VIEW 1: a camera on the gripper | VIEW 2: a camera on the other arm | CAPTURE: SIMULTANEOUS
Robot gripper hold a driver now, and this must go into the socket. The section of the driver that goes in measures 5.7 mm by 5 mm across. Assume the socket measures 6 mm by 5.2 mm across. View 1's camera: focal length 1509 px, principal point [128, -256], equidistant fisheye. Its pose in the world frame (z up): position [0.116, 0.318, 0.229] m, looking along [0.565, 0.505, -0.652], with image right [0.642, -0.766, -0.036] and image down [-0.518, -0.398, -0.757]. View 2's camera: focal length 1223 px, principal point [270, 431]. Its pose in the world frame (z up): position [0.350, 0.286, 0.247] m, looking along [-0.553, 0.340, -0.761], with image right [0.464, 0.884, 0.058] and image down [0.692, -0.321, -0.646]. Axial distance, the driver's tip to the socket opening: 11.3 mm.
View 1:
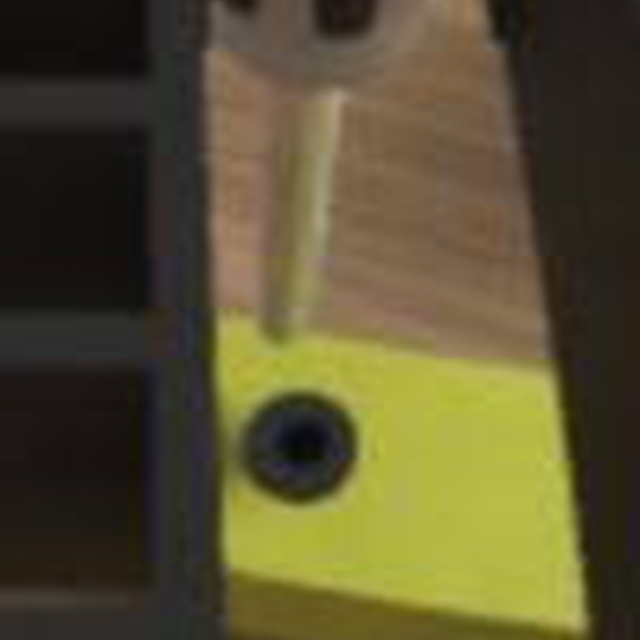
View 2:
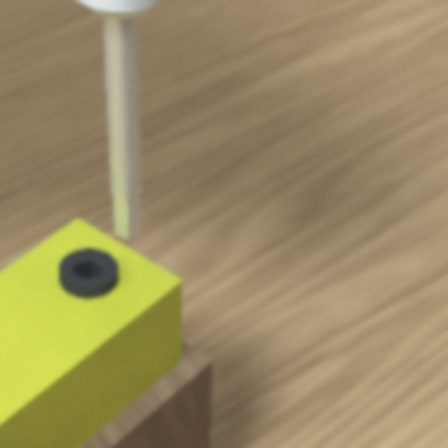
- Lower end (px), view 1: [283, 326]
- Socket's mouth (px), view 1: [301, 441]
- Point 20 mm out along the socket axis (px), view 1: [313, 361]
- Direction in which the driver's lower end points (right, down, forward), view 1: [0.03, 0.76, 0.65]
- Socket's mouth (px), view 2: [88, 267]
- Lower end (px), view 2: [128, 230]
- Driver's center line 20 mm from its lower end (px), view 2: [125, 146]
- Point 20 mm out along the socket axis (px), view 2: [82, 189]
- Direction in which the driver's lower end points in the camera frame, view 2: [-0.06, 0.64, 0.76]
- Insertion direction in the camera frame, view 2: [-0.06, 0.65, 0.76]
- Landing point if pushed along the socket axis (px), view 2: [129, 273]
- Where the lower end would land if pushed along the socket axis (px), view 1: [278, 373]
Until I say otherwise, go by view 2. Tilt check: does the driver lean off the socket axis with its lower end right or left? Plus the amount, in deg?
0 degrees
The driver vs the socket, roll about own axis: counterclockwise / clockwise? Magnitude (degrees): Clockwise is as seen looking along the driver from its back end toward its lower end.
Unclear from this view: somewhere between 1 degree clockwise and 28 degrees counterclockwise. A closer look or another angle would help.
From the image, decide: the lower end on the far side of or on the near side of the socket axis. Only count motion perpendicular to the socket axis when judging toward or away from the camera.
Near side
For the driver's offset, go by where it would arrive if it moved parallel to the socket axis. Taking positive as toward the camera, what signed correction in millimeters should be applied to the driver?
-2 mm
